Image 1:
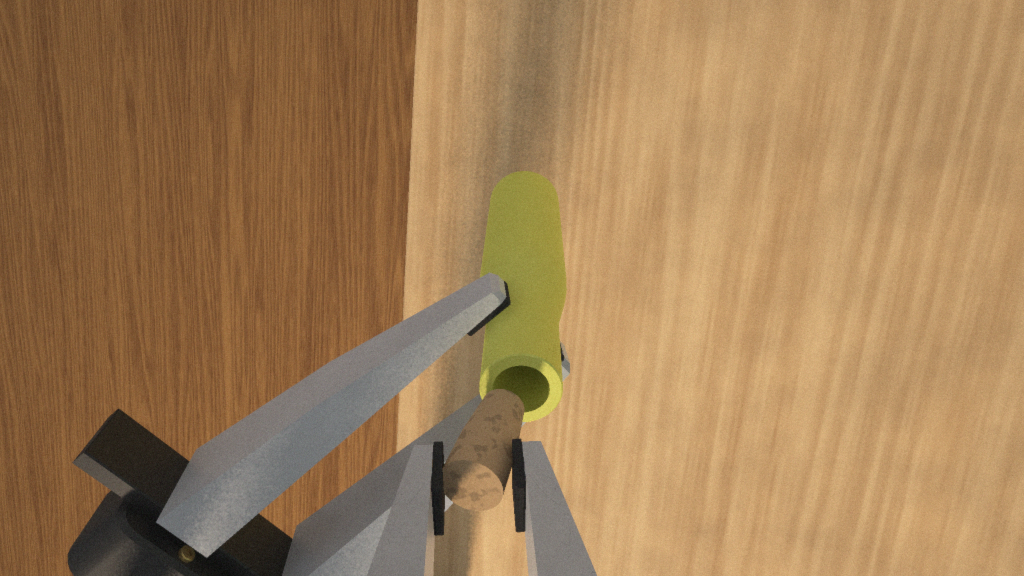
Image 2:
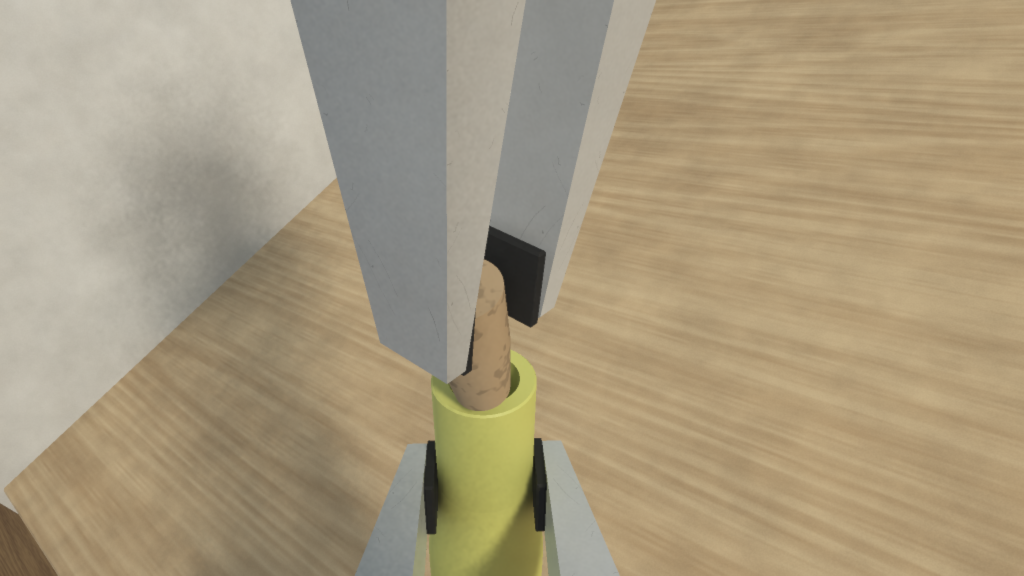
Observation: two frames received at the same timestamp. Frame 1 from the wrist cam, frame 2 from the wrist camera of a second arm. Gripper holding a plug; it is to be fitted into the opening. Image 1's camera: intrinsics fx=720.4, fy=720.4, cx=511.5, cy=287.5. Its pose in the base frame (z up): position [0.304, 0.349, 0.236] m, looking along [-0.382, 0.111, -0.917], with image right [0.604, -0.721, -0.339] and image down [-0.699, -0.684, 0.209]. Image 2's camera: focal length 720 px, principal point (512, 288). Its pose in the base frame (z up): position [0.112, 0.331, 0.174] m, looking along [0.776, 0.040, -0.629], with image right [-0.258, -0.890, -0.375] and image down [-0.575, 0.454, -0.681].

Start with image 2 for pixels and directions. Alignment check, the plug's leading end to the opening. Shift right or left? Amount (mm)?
Right, 0.3 mm
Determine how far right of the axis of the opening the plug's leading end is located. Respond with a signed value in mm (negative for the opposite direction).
-0.3
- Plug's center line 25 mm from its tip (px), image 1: (475, 474)
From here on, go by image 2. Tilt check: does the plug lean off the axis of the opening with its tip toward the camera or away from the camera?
Away
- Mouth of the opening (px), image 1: (521, 389)
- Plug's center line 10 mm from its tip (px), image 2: (475, 356)
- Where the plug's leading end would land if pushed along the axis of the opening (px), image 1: (503, 399)
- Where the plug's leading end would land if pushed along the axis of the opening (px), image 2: (482, 397)
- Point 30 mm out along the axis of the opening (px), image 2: (482, 255)
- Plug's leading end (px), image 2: (482, 387)
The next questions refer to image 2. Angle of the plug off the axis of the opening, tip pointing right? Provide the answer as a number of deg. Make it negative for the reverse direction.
7.1
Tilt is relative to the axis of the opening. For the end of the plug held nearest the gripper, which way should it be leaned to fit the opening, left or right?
right
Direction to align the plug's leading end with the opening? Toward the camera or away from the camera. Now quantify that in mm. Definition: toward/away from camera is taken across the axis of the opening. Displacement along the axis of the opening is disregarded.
Away, 5.5 mm
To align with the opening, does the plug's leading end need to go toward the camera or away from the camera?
Away
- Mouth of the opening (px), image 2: (483, 377)
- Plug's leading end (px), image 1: (503, 406)
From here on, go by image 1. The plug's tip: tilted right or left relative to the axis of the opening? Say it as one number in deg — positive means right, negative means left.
12.7
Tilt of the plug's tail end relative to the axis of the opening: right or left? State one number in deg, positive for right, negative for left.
-12.7
